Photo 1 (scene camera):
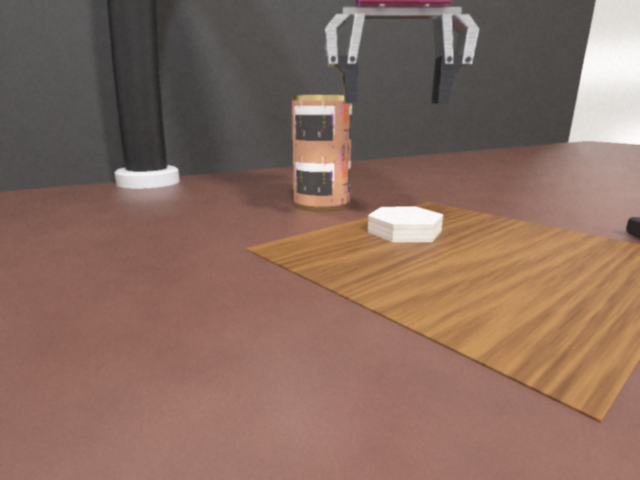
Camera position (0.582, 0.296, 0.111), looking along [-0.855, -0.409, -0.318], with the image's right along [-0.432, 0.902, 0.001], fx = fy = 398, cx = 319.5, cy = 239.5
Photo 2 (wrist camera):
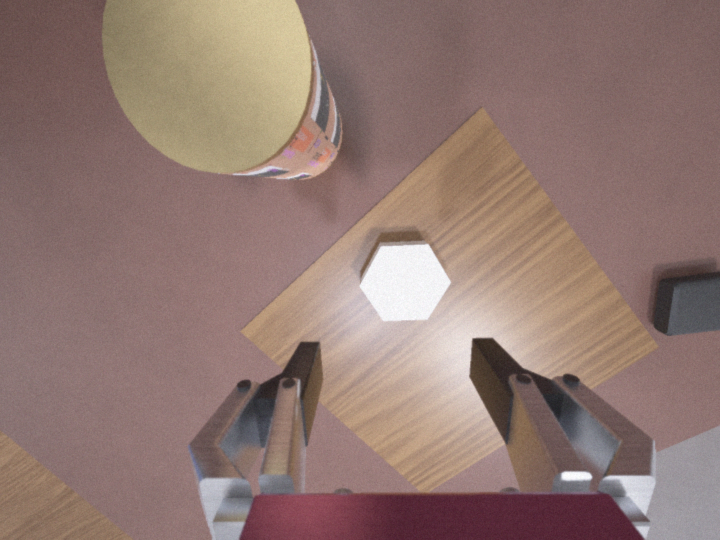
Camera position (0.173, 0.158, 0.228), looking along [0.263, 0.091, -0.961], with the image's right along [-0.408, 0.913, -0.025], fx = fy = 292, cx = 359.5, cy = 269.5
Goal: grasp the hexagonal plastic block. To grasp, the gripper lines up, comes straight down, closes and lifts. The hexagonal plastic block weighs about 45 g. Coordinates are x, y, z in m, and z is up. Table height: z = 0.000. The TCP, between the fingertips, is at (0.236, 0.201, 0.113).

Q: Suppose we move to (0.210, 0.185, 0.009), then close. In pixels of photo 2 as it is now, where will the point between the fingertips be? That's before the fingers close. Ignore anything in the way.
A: (379, 245)

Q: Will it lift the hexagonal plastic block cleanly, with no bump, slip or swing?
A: No.

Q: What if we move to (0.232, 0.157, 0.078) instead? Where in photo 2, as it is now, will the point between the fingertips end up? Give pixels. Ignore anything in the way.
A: (320, 286)

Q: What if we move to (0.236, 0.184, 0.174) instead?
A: (356, 478)
